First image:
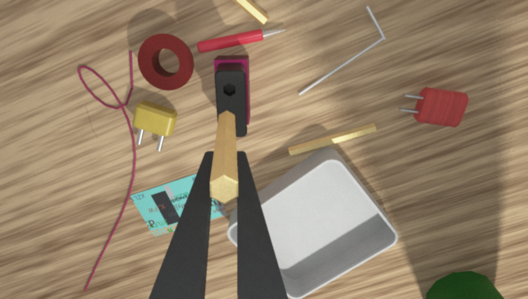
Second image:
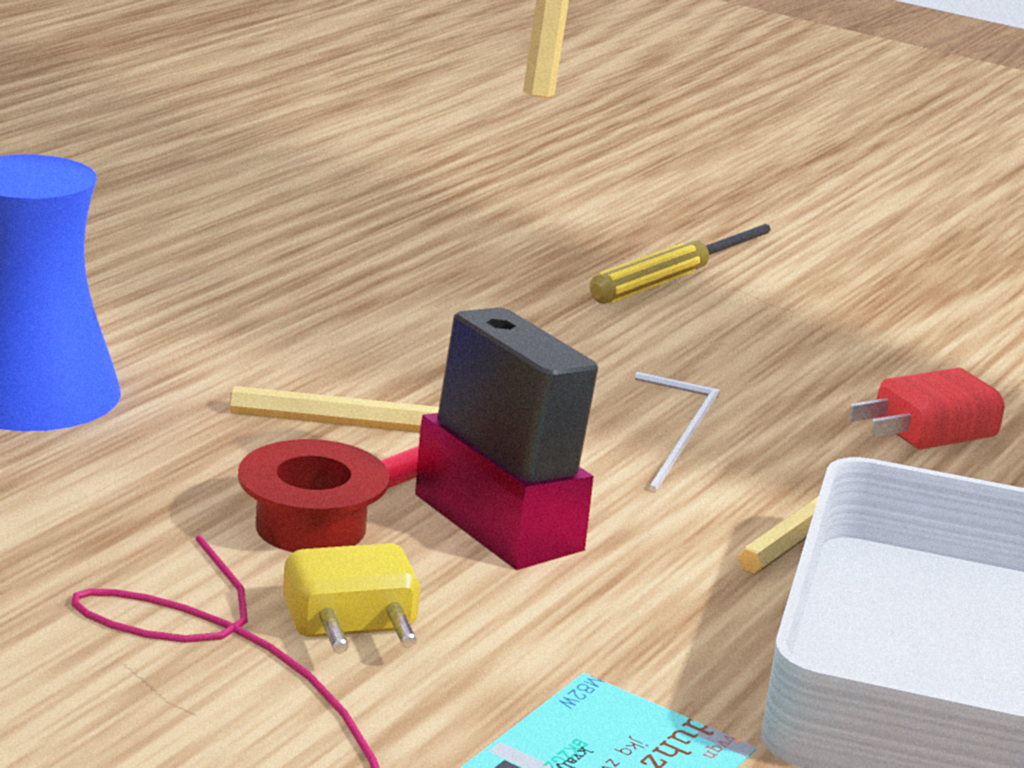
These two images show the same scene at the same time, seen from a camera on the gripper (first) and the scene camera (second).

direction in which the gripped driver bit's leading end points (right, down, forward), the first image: [-0.09, -0.33, 0.94]
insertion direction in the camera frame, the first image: [-0.08, -0.39, 0.92]
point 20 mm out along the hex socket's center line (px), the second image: (511, 262)
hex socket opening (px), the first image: (229, 89)
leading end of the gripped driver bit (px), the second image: (538, 94)
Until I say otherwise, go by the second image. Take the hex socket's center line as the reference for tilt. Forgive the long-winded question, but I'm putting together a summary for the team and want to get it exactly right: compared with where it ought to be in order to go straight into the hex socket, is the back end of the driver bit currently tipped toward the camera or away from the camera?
Away
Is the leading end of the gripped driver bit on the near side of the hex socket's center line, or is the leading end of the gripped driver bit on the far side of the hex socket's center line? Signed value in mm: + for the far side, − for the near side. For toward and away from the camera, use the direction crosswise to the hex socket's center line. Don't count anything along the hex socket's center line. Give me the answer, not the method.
0.9
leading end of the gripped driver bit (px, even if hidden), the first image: (226, 119)
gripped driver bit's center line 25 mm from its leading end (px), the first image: (226, 133)
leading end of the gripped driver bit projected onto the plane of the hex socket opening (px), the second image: (499, 322)
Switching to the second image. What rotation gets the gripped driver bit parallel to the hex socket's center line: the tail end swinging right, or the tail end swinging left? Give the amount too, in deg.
right, 1.2°
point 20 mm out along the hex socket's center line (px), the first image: (228, 96)
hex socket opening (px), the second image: (501, 324)
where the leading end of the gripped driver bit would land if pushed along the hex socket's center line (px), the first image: (229, 88)
